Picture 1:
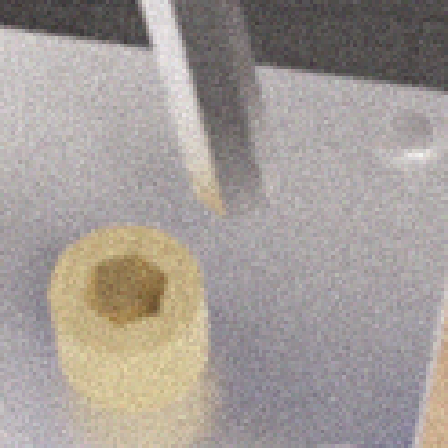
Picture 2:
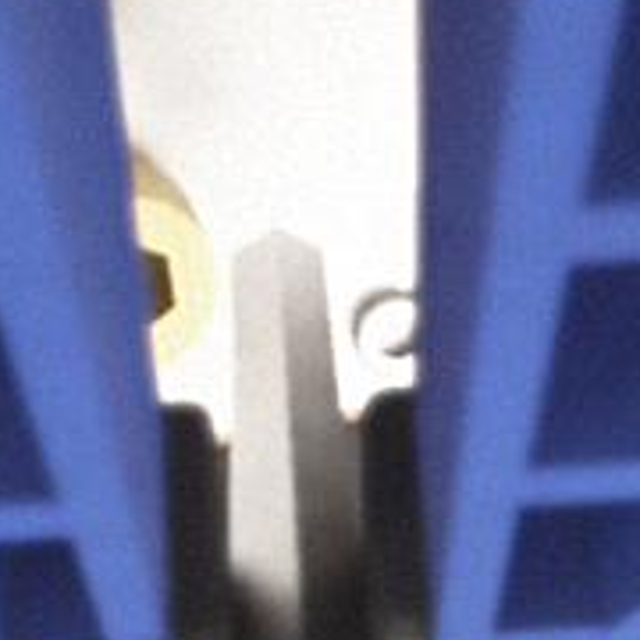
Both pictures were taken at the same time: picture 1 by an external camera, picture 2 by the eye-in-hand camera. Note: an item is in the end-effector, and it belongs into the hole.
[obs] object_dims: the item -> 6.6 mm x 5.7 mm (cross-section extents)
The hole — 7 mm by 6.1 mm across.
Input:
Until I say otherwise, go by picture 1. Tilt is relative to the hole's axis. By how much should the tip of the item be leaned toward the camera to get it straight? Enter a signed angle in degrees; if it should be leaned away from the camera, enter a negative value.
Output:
-3.6°
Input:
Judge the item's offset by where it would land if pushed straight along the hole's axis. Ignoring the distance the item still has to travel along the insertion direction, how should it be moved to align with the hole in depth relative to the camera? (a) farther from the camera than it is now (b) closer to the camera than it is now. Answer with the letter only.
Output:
b
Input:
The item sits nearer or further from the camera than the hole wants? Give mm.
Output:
Further, 1 mm.
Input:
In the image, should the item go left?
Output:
Yes
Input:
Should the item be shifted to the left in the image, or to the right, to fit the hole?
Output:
It should be shifted to the left.
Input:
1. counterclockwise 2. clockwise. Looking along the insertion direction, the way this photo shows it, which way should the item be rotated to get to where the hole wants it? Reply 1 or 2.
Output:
1
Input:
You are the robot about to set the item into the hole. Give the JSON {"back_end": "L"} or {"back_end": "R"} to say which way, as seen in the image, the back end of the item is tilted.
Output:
{"back_end": "L"}
